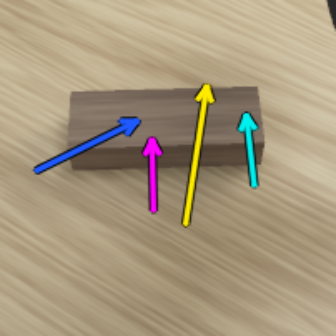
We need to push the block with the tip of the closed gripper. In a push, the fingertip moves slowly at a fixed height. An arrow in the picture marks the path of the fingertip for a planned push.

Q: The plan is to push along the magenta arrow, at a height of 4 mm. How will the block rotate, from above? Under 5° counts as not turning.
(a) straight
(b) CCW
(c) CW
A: c
